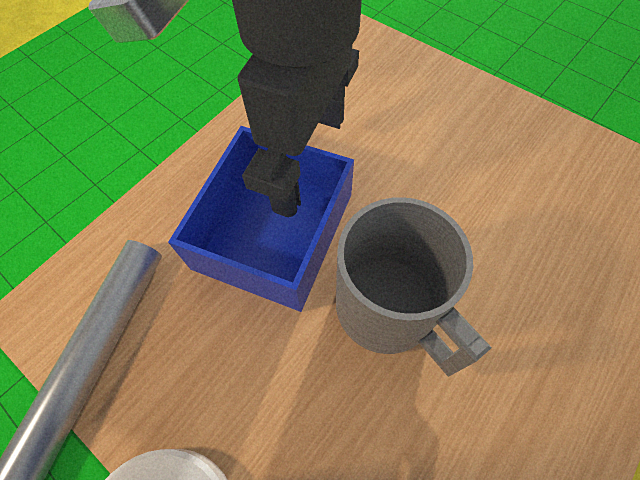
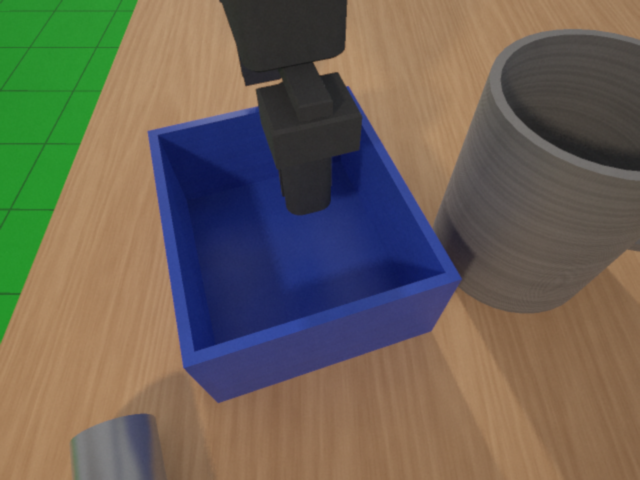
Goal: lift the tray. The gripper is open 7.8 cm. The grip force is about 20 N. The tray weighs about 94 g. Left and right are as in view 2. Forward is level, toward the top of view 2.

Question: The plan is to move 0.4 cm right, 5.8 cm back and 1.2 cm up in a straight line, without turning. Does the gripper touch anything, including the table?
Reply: Yes.
